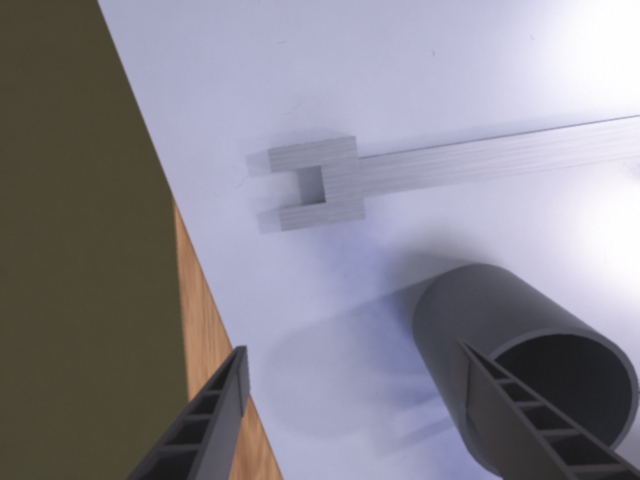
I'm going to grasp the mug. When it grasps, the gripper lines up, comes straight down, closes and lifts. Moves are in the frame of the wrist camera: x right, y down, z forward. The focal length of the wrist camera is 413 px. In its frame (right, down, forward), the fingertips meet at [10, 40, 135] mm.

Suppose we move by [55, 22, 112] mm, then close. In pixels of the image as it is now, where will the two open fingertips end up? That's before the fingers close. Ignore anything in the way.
[373, 347] and [483, 343]

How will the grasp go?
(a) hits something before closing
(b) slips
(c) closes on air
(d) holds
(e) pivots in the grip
d
